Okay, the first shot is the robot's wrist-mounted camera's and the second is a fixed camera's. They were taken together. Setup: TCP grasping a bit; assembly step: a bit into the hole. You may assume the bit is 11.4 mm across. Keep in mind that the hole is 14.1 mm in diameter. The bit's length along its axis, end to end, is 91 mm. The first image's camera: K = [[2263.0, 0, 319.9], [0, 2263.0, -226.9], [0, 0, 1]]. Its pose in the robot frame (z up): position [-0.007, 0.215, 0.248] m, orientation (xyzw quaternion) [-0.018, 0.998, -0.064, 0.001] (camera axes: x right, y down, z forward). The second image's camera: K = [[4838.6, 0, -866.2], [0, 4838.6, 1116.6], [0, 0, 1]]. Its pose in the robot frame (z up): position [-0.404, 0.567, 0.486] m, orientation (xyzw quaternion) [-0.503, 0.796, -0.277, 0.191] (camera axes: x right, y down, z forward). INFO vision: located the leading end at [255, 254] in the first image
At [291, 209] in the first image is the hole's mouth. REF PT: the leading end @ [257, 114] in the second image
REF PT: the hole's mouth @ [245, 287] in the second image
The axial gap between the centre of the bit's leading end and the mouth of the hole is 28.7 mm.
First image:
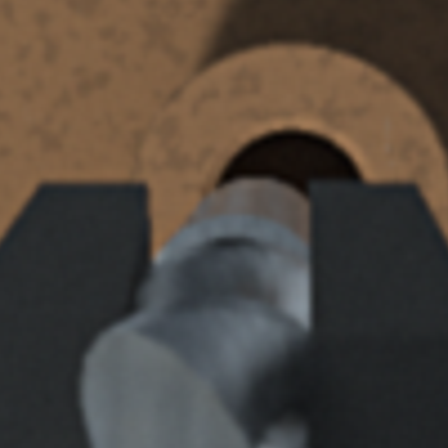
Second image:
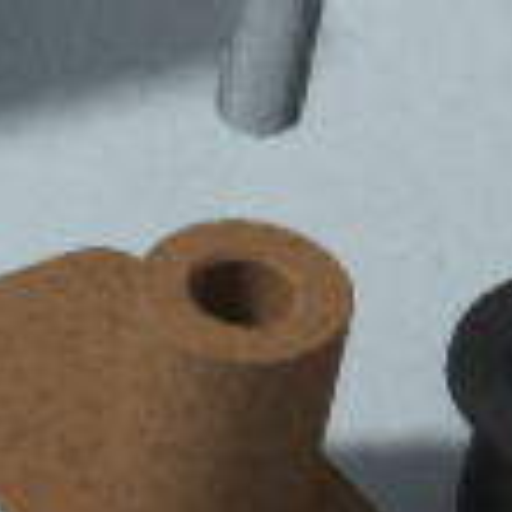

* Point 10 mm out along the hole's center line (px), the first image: [289, 216]
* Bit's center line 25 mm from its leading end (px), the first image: [244, 287]
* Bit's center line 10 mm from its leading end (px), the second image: [269, 53]
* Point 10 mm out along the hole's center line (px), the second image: [256, 231]
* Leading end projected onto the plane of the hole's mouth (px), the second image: [225, 281]
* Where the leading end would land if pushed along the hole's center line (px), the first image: [264, 227]

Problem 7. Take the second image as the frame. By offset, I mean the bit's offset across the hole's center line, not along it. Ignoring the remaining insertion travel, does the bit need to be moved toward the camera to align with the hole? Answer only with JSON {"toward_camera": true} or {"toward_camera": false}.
{"toward_camera": true}

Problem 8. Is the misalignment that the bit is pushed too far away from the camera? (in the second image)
Yes

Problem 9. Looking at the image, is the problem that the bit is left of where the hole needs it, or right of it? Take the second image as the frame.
It's left of it.

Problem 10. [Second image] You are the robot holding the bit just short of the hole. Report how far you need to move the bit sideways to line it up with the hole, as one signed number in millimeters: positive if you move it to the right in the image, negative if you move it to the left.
+3 mm
